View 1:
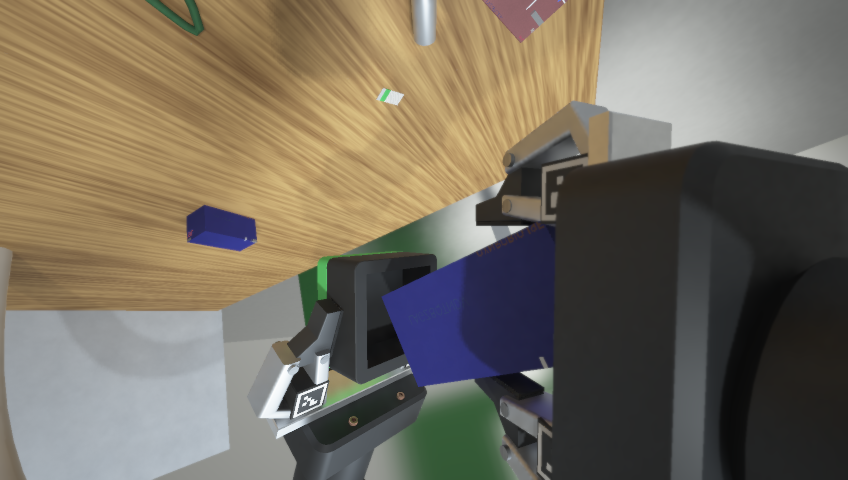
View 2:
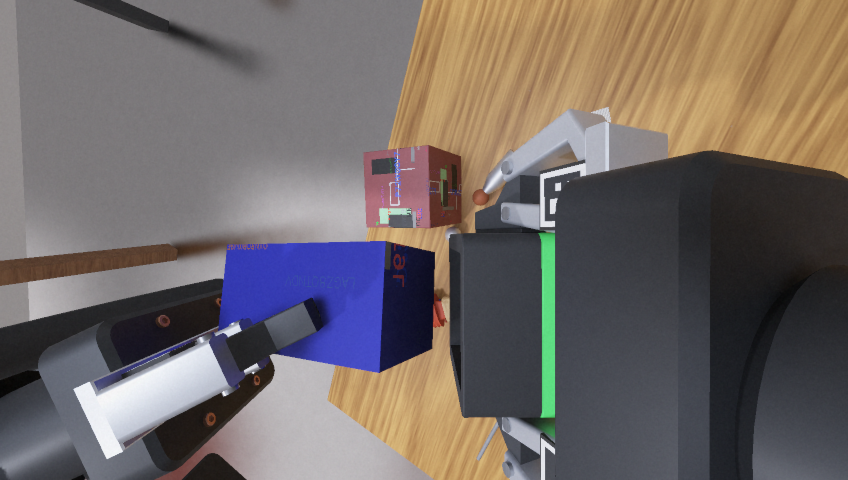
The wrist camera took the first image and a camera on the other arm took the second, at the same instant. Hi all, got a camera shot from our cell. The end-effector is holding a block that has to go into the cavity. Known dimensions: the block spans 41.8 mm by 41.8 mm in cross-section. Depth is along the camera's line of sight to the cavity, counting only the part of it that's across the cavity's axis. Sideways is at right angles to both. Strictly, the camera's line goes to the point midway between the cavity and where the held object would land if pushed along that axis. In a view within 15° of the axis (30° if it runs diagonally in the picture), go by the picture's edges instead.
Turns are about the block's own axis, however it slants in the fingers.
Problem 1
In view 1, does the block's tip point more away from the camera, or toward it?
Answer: away
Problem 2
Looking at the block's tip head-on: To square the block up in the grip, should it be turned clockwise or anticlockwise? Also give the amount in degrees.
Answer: anticlockwise, 8°
